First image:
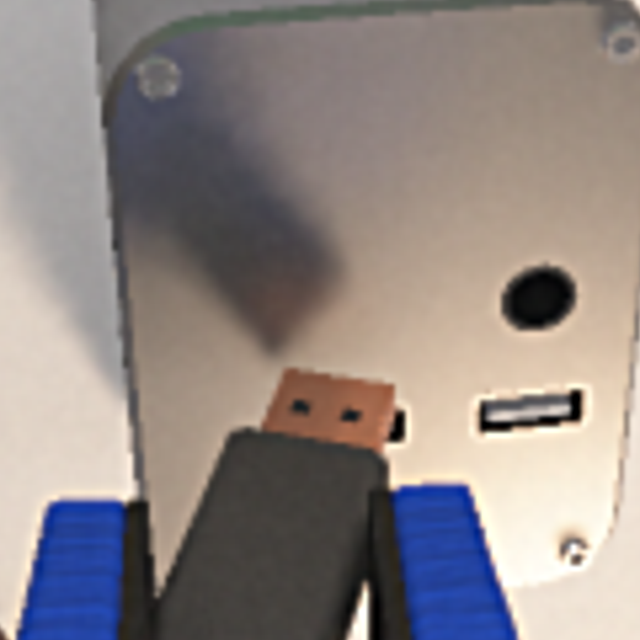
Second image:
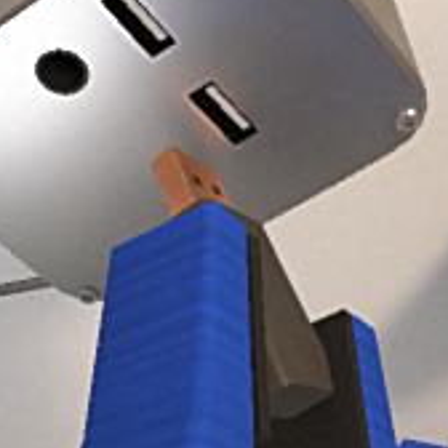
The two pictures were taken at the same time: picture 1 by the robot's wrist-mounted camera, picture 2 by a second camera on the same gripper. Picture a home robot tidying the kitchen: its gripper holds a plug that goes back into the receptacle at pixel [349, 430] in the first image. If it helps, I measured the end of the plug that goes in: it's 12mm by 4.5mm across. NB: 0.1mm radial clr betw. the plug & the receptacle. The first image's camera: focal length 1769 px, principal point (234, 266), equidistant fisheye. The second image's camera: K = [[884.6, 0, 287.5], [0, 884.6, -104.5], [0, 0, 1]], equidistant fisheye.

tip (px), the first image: (340, 389)
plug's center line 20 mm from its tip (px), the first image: (288, 527)
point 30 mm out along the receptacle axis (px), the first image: (398, 617)
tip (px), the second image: (183, 165)
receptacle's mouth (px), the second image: (223, 113)
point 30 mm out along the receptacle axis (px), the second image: (225, 251)
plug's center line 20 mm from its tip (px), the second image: (229, 271)
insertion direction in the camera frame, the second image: [-0.07, -0.38, 0.92]
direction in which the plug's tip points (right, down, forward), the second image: [-0.39, -0.57, 0.72]
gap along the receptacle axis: 4.4 mm
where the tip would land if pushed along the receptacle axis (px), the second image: (184, 147)
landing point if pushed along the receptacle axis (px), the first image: (334, 365)

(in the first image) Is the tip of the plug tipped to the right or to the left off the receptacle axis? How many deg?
right, 25°

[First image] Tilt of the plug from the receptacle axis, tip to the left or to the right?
right

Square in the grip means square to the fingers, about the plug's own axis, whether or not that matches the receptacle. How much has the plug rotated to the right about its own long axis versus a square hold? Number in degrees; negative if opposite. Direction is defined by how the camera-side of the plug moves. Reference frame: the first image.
-2

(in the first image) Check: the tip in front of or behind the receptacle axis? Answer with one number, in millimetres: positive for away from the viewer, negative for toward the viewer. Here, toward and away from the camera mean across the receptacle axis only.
-9.2

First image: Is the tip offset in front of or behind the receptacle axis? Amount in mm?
in front, 9.2 mm

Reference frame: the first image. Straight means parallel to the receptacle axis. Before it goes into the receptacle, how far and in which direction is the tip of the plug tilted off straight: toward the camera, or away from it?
3° toward the camera

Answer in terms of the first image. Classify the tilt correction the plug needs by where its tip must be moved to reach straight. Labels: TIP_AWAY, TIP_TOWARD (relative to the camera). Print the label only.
TIP_AWAY

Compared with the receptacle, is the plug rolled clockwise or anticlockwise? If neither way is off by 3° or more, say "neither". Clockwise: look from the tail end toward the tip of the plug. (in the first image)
neither
